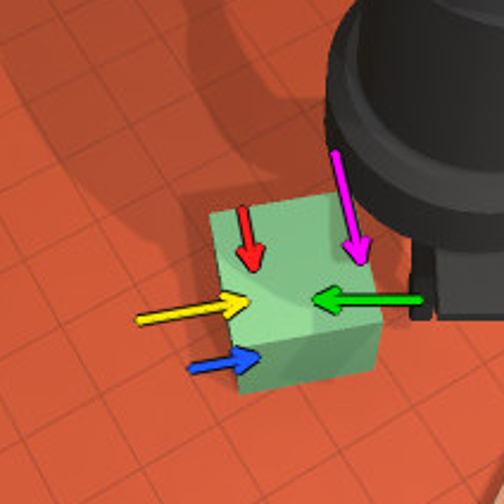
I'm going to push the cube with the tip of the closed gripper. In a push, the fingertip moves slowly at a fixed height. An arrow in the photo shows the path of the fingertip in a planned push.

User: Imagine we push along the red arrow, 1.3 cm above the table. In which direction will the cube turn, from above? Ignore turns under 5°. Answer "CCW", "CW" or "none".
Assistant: CCW
